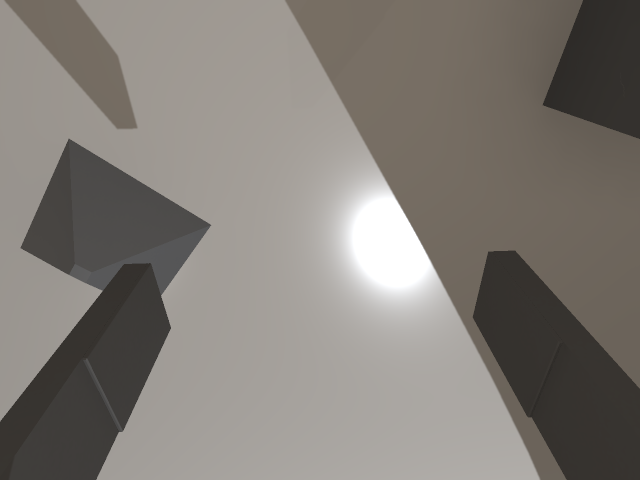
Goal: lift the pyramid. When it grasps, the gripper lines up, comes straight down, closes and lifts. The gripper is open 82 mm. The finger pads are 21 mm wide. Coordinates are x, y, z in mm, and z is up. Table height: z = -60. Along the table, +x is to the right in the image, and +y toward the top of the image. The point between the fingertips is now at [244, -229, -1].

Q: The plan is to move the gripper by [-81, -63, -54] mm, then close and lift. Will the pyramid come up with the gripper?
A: No
